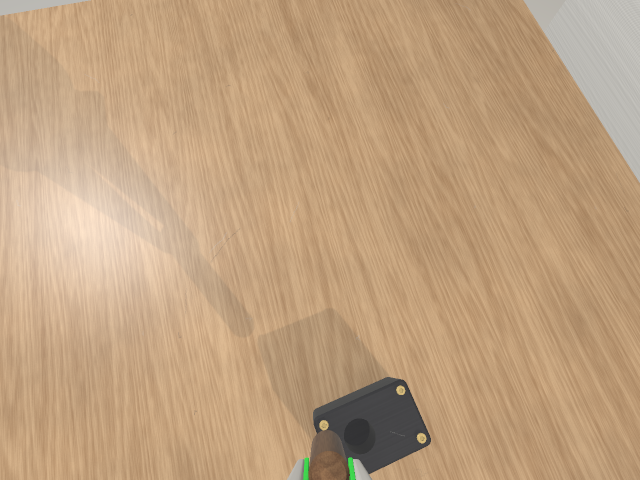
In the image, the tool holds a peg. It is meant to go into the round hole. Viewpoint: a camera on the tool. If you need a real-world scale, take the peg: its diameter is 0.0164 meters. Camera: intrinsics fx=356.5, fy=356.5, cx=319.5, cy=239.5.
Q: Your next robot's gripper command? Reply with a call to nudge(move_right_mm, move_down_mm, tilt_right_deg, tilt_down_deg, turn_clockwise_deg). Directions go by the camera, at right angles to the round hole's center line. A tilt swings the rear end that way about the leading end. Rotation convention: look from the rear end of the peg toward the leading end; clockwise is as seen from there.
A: nudge(19.5, -2.6, 2, 0, 0)
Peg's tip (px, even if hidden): (326, 446)
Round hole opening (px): (359, 436)
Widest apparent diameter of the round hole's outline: 36 px
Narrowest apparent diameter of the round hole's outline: 32 px
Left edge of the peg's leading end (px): (314, 446)
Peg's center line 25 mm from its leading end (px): (327, 458)
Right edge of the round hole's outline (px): (375, 436)
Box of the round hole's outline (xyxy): [343, 418, 375, 454]
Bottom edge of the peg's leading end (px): (326, 461)
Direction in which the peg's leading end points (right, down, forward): [0.00, 0.33, 0.94]
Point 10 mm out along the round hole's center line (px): (362, 439)
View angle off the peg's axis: 11 deg
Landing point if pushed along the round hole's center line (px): (325, 441)
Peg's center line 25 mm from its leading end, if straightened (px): (329, 458)
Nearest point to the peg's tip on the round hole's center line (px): (363, 441)
